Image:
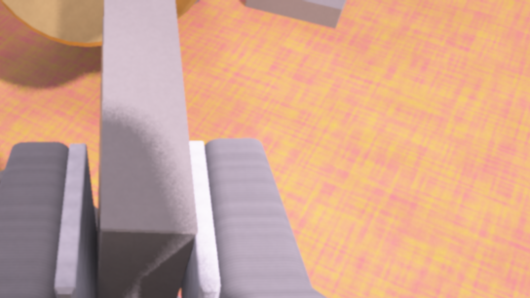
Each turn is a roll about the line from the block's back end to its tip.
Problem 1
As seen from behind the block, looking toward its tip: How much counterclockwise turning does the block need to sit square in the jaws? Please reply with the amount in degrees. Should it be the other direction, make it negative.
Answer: +6

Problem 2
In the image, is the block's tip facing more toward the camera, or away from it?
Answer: away

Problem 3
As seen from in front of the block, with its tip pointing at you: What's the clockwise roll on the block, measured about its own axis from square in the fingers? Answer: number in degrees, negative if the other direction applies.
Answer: -6
